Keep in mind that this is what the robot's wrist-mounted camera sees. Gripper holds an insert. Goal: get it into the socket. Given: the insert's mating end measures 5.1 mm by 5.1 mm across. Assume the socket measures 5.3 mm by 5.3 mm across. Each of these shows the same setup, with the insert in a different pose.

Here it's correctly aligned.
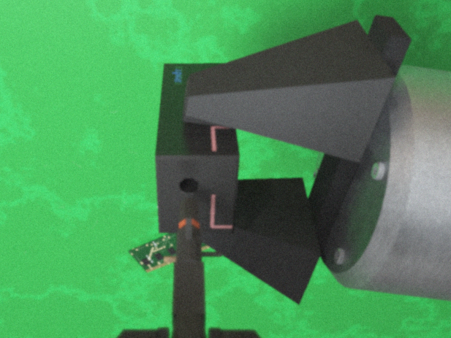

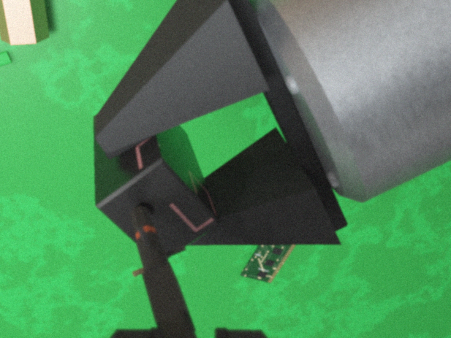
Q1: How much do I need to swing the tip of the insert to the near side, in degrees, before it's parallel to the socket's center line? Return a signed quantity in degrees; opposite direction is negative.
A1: -4
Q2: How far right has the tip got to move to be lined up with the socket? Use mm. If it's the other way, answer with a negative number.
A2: 1
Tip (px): [139, 213]
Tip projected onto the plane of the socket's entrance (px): [138, 204]

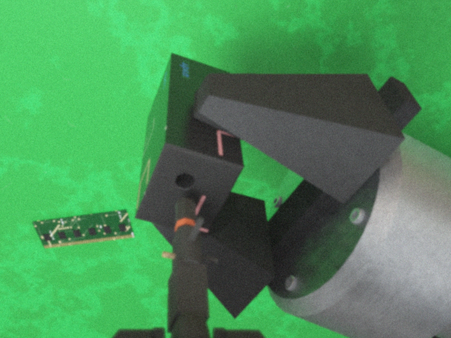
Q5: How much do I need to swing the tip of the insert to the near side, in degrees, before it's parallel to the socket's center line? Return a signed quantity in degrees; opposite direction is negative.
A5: 0
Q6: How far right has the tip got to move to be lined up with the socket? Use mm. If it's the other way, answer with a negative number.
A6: 0
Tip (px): [185, 204]
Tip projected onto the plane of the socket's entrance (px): [185, 185]

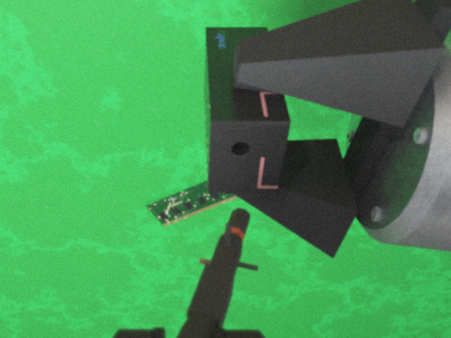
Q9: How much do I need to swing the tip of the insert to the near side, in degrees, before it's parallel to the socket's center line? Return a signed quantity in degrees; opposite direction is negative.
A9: 10
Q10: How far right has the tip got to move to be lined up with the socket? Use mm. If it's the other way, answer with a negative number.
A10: 2
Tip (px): [241, 215]
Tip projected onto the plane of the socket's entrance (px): [235, 156]

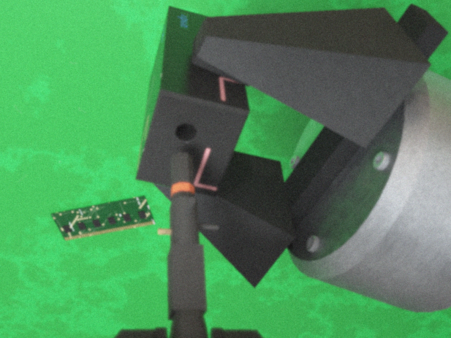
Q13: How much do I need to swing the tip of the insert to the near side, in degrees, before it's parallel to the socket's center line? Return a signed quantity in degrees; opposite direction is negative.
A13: -21
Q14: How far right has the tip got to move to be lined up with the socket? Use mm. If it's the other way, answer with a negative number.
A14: 1
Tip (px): [181, 158]
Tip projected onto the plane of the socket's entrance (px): [182, 139]

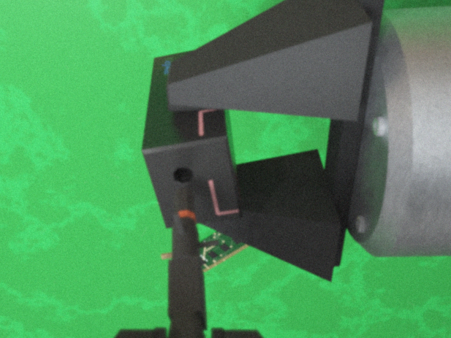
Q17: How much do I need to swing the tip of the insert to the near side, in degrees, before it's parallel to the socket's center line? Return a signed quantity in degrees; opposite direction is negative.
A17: -4
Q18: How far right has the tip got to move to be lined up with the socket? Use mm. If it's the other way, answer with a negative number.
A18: 0
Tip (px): [184, 194]
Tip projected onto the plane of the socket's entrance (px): [184, 180]

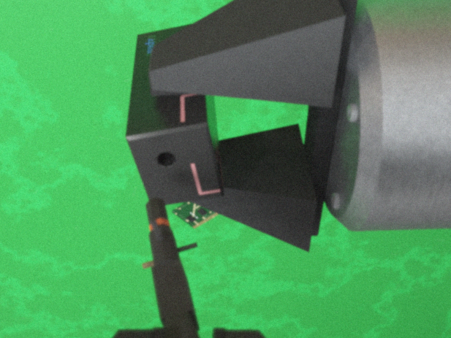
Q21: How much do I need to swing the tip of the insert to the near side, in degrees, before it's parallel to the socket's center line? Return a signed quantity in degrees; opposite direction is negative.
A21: 5
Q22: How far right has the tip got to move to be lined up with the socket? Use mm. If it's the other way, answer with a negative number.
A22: 3
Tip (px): [155, 204]
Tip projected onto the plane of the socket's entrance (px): [156, 167]

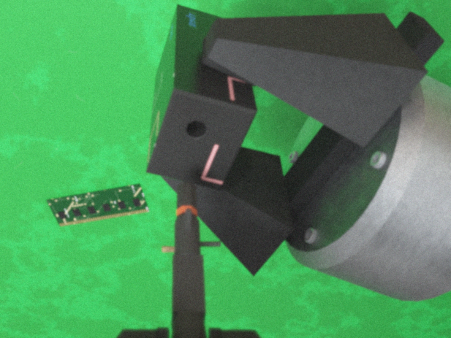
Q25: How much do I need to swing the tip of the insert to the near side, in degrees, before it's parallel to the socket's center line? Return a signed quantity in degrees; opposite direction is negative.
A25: -5
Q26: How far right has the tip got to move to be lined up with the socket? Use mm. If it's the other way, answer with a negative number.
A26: 3
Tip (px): [186, 188]
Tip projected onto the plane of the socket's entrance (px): [186, 159]
